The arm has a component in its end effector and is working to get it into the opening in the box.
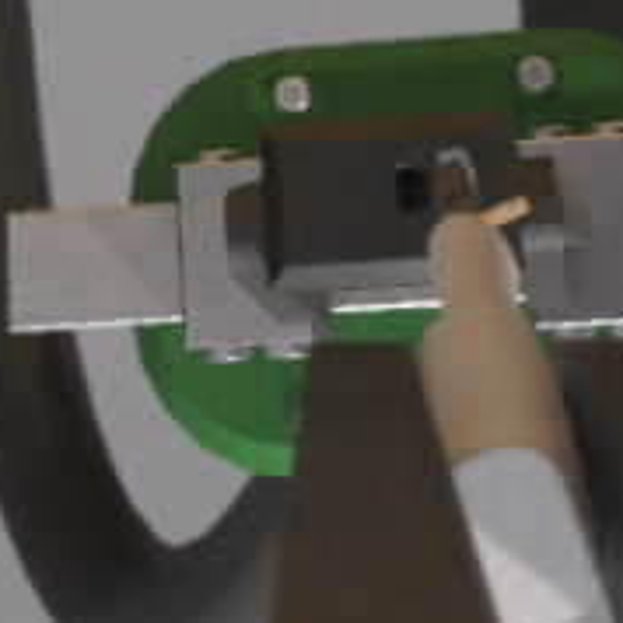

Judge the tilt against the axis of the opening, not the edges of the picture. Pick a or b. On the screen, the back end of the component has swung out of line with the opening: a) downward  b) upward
a

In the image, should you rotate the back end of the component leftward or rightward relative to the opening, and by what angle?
Leftward, 1.8°

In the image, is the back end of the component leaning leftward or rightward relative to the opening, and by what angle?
Rightward, 1.8°

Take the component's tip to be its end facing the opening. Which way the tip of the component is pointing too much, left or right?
It points too much to the left.

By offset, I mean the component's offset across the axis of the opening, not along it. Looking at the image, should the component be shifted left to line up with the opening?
Yes

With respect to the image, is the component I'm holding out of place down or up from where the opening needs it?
up

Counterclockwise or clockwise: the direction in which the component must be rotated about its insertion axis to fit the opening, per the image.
clockwise

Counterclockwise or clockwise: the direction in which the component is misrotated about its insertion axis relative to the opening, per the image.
counterclockwise
